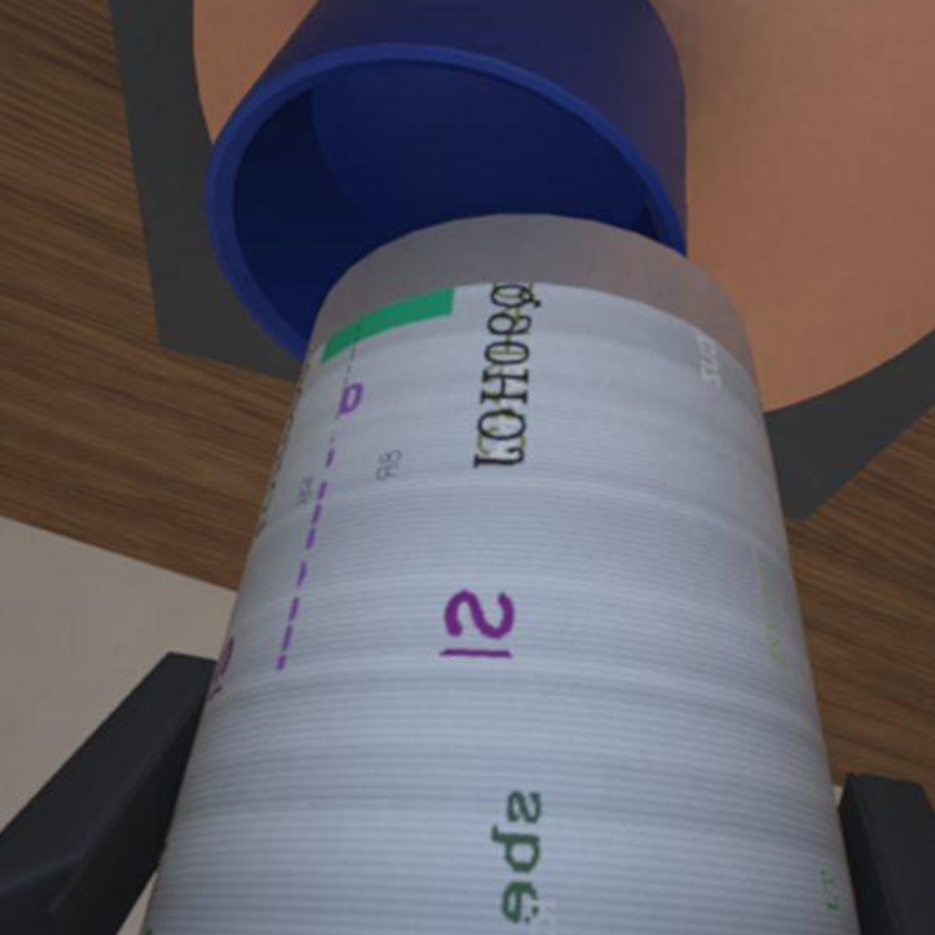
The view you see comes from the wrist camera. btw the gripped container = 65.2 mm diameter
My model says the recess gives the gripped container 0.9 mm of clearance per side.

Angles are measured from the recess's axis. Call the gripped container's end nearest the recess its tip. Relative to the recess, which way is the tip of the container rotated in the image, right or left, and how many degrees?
Left, 6.0 degrees
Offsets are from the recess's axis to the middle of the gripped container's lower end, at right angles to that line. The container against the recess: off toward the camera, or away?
away
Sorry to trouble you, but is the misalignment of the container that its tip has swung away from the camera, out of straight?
No
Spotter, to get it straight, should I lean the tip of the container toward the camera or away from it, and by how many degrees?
Away from the camera, 2.6°
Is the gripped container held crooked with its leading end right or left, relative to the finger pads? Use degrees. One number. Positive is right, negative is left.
-6.7
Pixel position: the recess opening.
(441, 278)
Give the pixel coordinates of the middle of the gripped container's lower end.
(530, 367)
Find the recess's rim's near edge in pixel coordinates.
(474, 84)
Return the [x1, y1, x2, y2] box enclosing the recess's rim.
[228, 75, 661, 413]
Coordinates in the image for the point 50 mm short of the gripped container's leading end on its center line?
(513, 719)
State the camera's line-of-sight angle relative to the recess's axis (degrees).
44.2°
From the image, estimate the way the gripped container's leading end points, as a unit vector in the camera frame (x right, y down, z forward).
[0.05, -0.77, 0.63]
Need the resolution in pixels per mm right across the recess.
6.5
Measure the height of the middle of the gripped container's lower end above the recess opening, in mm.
8.3 mm
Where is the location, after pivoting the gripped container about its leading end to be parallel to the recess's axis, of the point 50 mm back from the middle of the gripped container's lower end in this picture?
(470, 706)
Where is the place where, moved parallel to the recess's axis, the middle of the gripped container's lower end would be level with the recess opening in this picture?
(537, 329)
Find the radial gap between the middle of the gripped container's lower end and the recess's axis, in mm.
17.6 mm
